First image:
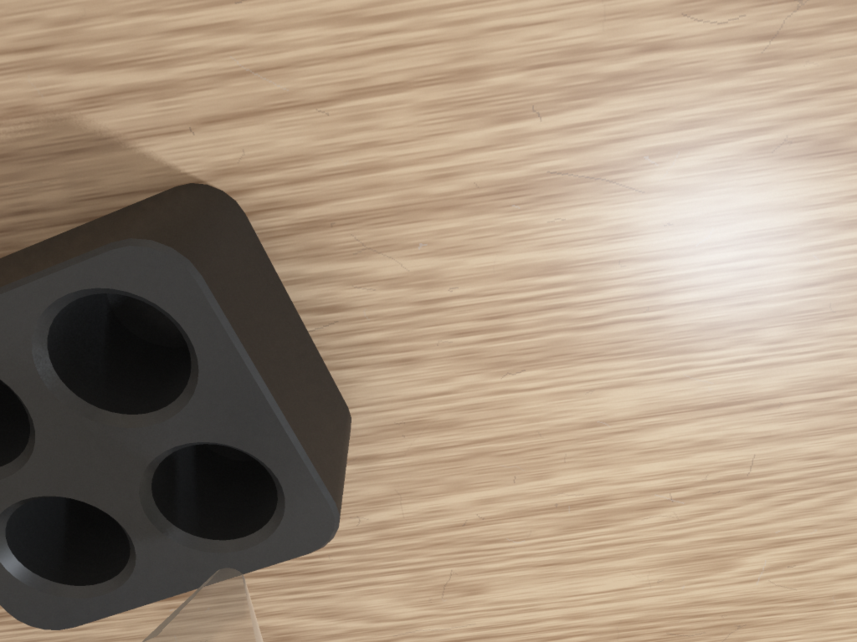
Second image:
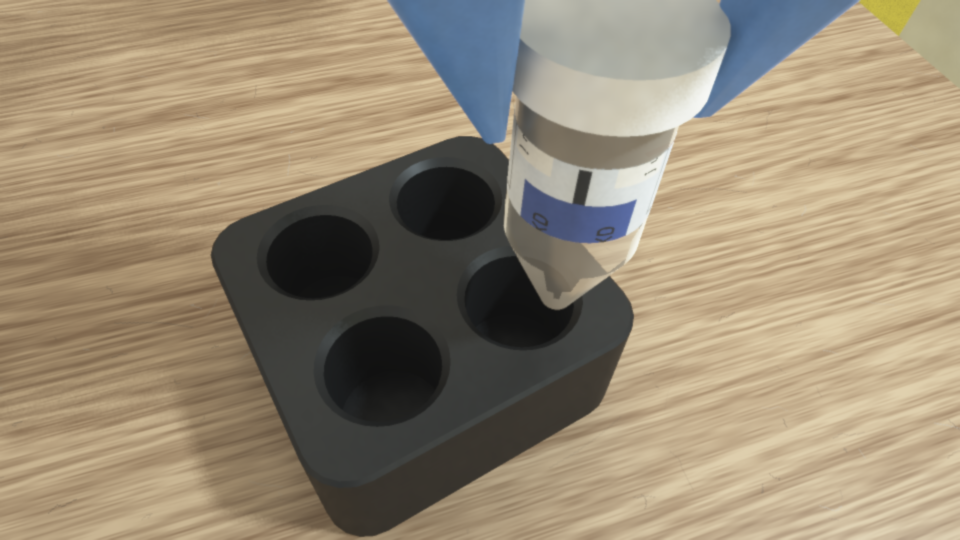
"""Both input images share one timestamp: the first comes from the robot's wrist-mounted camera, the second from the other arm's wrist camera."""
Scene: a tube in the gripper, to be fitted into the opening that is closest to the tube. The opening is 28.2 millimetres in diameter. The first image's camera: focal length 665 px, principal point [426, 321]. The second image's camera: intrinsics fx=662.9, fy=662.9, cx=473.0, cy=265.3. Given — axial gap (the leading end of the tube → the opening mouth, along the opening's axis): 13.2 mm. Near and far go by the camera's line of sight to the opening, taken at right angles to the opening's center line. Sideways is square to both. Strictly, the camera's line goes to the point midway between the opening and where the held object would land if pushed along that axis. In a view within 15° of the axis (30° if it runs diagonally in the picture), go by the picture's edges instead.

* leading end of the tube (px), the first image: [228, 580]
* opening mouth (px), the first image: [212, 500]
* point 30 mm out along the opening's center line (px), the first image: [170, 612]
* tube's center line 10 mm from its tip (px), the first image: [217, 618]
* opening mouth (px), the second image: [519, 295]
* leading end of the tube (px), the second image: [555, 297]
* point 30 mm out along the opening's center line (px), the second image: [530, 218]
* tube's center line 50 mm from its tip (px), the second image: [592, 125]
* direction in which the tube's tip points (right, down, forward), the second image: [-0.03, 0.63, 0.78]
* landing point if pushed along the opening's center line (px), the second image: [549, 327]
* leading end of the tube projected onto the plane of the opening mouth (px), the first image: [242, 534]

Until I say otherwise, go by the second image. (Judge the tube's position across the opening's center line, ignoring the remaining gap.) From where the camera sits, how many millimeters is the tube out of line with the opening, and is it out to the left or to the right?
8.7 mm, to the right

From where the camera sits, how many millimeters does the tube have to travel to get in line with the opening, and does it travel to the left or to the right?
8.7 mm, to the left

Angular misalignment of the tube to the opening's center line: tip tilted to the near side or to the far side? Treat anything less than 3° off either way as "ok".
ok

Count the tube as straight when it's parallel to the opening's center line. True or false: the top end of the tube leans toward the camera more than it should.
False

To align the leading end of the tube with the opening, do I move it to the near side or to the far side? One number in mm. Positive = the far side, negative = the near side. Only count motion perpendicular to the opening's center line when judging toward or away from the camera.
7.9

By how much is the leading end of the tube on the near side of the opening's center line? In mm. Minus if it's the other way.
7.9
